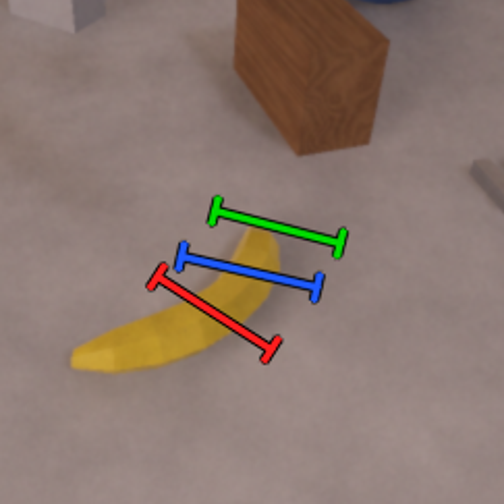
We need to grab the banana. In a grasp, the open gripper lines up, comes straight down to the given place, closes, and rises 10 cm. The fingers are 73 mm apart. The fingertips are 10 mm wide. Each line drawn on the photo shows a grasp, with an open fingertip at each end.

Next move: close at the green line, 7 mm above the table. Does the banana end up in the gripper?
No.
